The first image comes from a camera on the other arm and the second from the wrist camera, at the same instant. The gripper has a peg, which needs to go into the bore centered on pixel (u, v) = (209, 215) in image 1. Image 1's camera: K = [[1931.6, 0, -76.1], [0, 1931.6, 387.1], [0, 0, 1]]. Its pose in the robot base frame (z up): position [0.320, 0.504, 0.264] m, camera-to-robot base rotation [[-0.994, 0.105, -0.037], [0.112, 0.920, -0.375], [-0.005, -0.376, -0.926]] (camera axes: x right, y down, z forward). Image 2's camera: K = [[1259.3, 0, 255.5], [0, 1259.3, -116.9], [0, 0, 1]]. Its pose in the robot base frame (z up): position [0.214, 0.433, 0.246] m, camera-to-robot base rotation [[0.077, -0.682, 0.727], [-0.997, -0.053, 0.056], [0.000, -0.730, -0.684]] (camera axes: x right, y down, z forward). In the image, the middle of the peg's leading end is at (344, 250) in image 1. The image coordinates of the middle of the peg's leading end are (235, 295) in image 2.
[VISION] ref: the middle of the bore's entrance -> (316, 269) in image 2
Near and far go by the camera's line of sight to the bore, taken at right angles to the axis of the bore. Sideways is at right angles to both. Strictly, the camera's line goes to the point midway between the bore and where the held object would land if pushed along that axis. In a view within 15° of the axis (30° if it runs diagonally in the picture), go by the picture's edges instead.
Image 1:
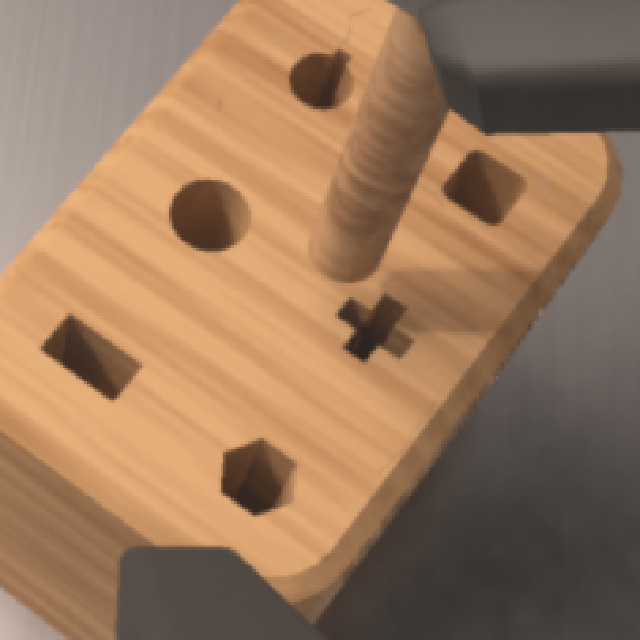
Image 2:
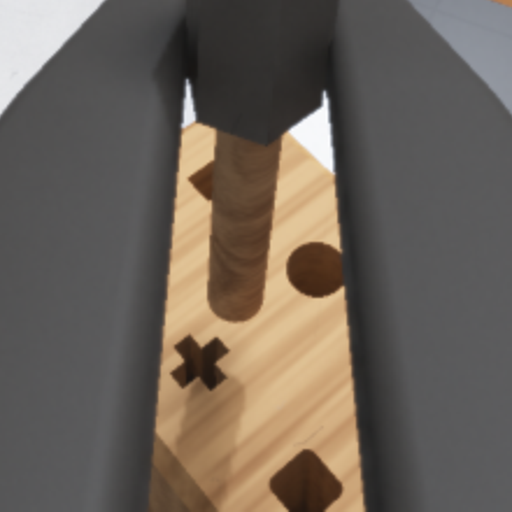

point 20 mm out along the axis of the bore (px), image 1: (244, 93)
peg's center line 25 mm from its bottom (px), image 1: (419, 69)
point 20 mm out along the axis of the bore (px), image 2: (323, 166)
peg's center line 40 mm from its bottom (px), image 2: (255, 58)
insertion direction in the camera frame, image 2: [0.00, 0.73, 0.68]
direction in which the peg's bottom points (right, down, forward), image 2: [-0.05, 0.71, 0.70]
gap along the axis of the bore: 8.1 mm
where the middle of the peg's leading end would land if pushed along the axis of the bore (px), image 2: (236, 334)
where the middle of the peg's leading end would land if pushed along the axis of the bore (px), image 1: (325, 293)

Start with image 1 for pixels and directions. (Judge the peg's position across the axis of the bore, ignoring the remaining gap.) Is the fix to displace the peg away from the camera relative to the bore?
Yes

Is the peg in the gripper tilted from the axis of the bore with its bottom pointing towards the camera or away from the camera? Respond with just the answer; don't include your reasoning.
towards

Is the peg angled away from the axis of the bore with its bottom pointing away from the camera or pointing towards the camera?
towards
